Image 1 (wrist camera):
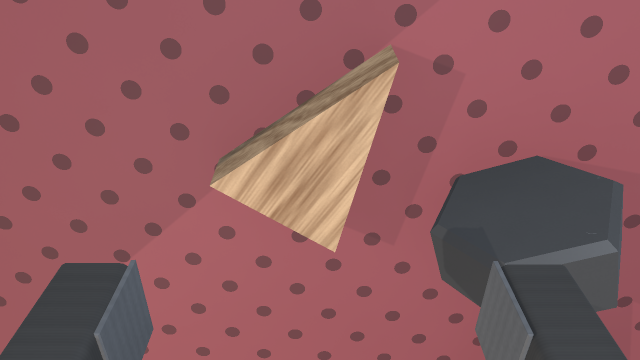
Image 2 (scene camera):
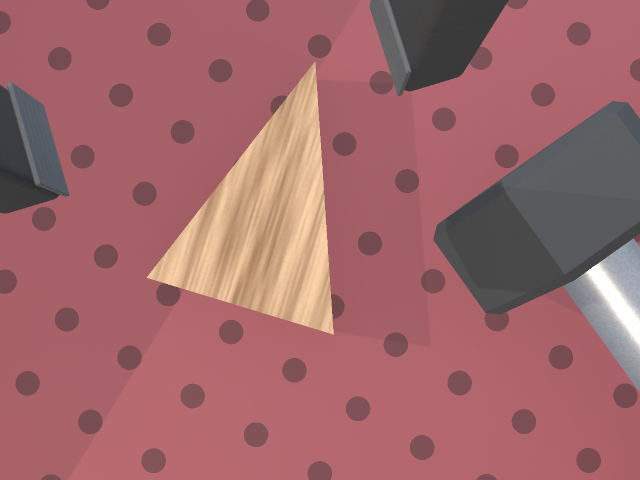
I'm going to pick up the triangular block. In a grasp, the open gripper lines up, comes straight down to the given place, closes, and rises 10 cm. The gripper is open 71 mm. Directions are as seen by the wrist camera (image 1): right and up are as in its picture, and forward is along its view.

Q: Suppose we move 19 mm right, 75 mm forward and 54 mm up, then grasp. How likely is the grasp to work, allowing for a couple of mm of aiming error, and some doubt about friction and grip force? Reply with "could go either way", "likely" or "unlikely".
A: likely
